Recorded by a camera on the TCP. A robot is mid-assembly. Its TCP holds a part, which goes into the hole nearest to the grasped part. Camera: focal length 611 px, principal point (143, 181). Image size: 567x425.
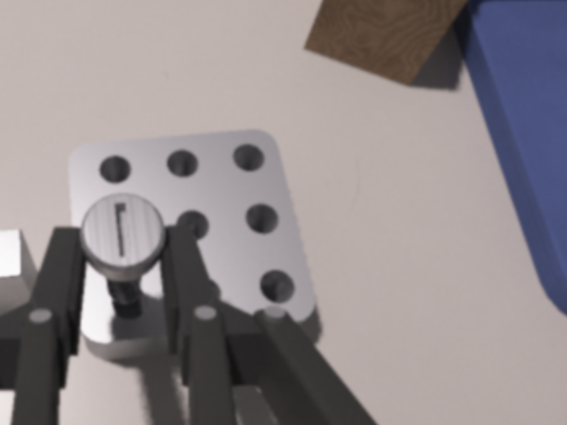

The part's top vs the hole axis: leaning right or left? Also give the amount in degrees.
0°
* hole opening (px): (129, 301)
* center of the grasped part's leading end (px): (124, 288)
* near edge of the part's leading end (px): (124, 304)
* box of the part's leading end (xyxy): [107, 271, 140, 304]
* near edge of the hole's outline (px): (129, 319)
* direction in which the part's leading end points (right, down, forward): [-0.02, 0.45, 0.89]
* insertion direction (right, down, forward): [-0.02, 0.46, 0.89]
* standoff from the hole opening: 17.5 mm
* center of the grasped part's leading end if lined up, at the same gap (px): (129, 287)
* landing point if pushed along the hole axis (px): (124, 302)
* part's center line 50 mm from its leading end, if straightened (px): (123, 231)
